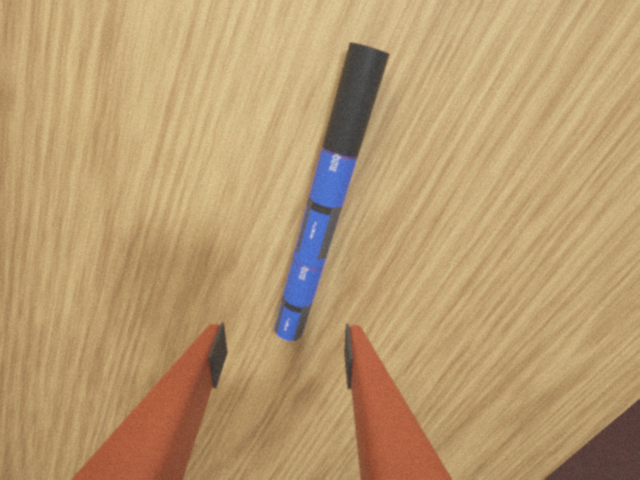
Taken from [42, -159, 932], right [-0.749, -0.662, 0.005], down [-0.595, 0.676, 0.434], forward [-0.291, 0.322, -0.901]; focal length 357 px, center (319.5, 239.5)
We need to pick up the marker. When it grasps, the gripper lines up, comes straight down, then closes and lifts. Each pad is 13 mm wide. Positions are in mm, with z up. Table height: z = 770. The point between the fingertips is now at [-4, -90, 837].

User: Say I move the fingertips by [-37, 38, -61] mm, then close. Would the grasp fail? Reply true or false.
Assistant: true

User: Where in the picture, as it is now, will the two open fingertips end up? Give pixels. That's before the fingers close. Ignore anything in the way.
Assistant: [267, 338] and [339, 338]

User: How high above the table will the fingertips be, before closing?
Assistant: 7 mm

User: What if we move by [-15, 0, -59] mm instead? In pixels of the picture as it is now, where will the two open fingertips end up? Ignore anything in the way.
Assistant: [277, 272] and [358, 273]

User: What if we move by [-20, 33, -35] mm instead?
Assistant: [238, 349] and [322, 350]

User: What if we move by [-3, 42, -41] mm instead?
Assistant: [199, 335] and [282, 335]

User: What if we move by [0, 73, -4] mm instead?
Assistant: [126, 434] and [223, 435]
